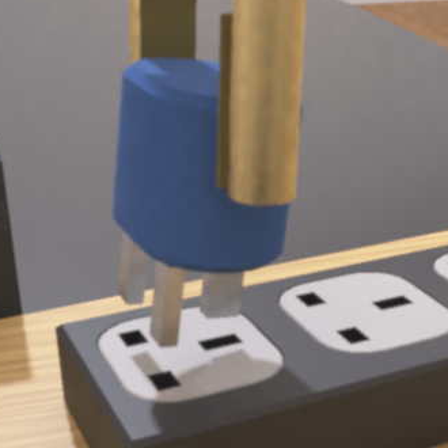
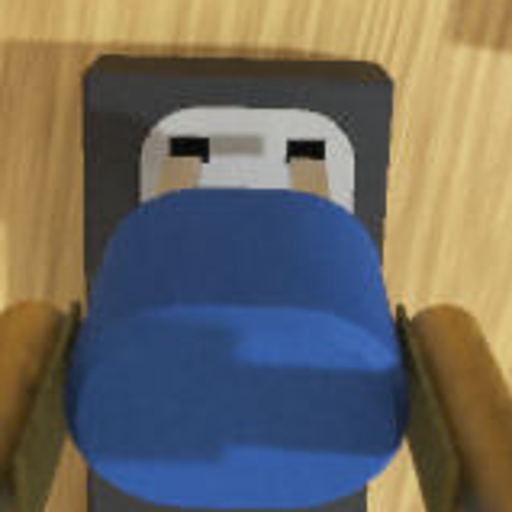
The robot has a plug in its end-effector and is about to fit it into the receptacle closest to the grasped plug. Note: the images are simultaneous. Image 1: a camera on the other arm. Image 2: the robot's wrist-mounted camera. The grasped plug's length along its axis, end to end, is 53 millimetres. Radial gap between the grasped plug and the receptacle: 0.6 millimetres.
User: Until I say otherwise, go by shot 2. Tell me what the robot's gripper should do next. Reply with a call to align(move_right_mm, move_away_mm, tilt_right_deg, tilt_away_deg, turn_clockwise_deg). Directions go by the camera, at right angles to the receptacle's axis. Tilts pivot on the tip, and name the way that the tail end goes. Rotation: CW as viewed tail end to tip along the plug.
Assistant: align(0.4, 0.0, 1, -9, 1)
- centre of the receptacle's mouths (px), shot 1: [188, 349]
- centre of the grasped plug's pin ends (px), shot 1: [187, 317]
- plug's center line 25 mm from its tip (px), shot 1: [199, 209]
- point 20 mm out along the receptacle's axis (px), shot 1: [183, 267]
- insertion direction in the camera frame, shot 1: [0.00, 0.92, 0.39]
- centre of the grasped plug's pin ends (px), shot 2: [244, 213]
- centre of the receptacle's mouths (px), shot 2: [246, 198]
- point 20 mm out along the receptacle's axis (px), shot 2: [246, 238]
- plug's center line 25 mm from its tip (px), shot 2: [241, 292]
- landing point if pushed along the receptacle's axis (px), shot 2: [244, 198]
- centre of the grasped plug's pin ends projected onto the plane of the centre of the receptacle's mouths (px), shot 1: [189, 349]
